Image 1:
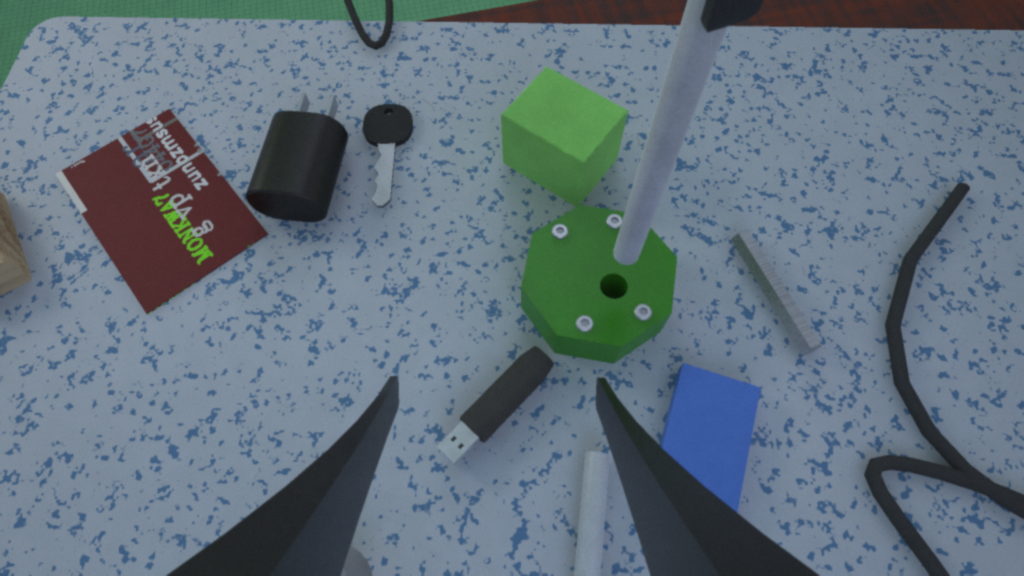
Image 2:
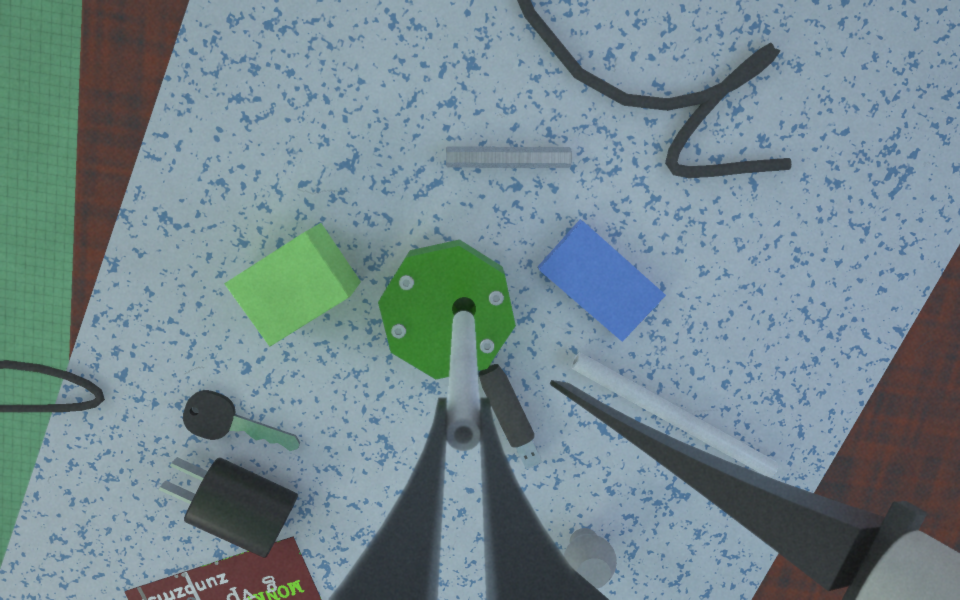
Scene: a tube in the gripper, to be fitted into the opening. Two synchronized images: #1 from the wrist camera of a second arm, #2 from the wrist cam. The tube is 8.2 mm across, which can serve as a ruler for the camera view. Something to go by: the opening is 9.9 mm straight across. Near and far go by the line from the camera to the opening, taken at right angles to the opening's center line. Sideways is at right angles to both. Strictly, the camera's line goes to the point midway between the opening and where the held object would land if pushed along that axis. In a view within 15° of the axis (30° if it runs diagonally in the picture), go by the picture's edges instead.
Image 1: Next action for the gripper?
It's lined up and straight, so guide it straight in.
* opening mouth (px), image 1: [613, 286]
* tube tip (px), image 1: [626, 253]
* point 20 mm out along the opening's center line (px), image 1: [622, 259]
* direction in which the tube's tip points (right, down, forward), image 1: [0.01, 0.41, 0.91]
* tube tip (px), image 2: [463, 321]
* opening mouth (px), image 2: [464, 308]
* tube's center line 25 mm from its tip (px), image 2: [463, 339]
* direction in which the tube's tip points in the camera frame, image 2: [-0.02, -0.22, 0.98]
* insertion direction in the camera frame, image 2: [-0.02, -0.22, 0.98]
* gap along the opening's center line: 23.9 mm
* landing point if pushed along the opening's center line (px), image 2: [463, 307]
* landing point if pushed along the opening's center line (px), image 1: [615, 285]

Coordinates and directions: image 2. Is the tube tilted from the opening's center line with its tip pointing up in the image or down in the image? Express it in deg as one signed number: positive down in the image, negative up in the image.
0
